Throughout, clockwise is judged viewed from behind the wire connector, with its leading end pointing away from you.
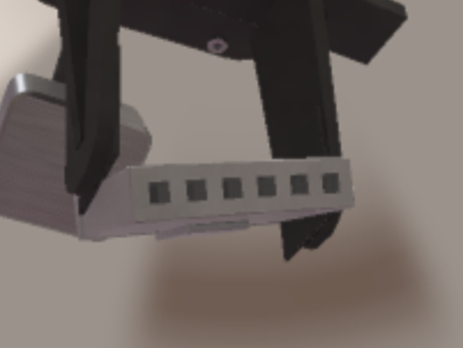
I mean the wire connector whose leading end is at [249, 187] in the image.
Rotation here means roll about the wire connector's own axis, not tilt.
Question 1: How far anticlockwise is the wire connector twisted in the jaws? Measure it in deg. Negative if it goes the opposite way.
-16
